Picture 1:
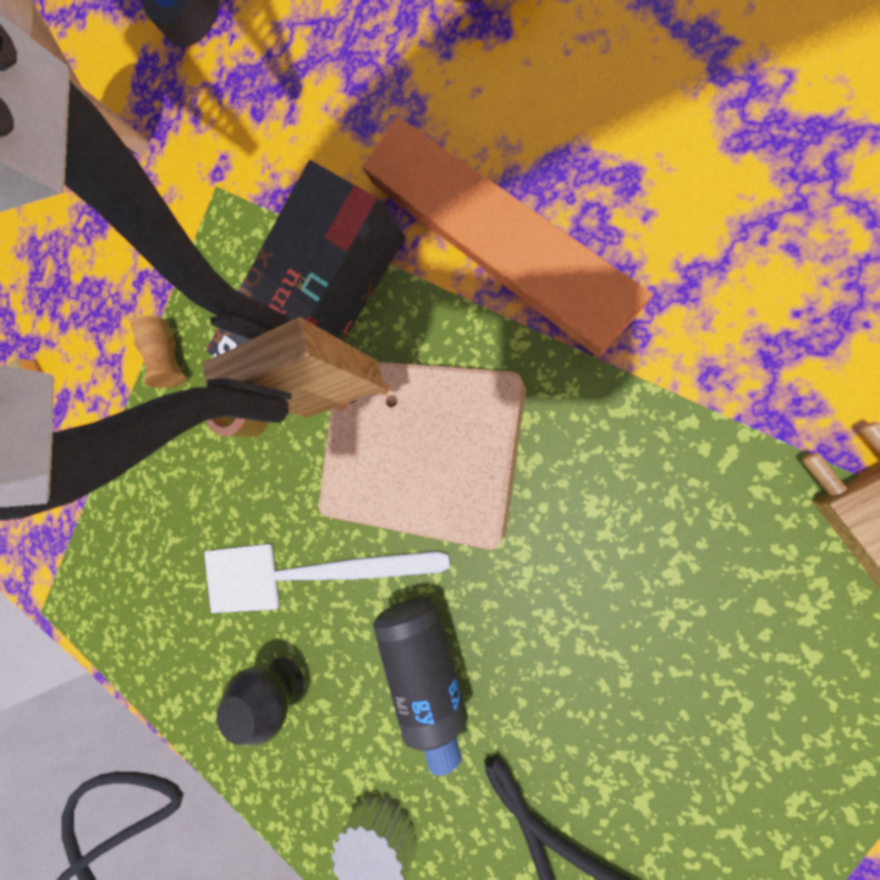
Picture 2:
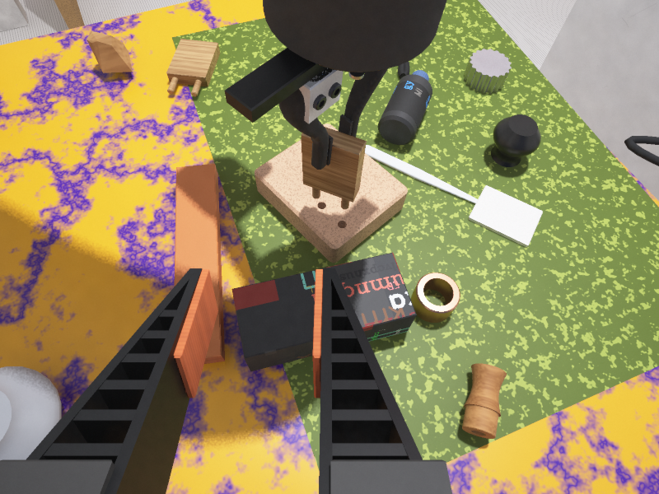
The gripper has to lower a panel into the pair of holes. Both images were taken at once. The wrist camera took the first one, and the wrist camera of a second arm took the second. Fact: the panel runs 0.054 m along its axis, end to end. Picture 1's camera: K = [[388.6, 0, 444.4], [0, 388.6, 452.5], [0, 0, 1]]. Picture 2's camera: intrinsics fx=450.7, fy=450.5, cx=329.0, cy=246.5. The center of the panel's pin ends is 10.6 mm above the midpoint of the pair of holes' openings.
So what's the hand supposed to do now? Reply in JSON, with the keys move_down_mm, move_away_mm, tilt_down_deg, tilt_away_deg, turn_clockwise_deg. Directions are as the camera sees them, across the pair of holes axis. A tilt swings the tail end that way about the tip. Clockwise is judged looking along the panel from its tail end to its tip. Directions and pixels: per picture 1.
{"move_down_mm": -0.3, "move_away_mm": 2.6, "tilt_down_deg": 1, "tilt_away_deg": -1, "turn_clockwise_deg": 24}

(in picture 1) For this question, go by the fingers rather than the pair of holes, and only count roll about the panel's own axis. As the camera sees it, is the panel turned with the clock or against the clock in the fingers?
against

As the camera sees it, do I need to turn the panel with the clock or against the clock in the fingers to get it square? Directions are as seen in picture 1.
with

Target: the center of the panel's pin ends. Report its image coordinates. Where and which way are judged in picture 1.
(363, 397)

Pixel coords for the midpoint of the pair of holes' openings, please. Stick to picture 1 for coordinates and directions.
(370, 399)

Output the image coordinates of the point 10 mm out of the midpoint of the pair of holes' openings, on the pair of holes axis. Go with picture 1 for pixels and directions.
(358, 395)

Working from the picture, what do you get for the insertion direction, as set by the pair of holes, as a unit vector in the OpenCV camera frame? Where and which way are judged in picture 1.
[0.28, 0.01, 0.96]

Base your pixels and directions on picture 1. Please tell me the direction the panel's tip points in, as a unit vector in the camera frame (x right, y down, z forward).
[0.29, 0.03, 0.96]

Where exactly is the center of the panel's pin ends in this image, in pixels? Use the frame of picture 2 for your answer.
(330, 201)

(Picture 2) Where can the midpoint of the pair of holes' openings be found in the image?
(331, 214)

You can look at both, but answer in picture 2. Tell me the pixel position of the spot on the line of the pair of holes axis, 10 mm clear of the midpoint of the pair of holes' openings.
(332, 205)

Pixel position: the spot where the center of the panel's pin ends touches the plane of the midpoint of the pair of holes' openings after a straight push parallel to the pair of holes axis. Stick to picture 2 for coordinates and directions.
(329, 211)

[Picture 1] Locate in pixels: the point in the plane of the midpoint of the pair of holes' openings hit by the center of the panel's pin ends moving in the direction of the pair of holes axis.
(376, 401)

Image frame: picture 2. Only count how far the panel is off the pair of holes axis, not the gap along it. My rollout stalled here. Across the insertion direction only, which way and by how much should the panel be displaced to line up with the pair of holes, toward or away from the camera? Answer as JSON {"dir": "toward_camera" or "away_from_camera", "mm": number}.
{"dir": "toward_camera", "mm": 2}
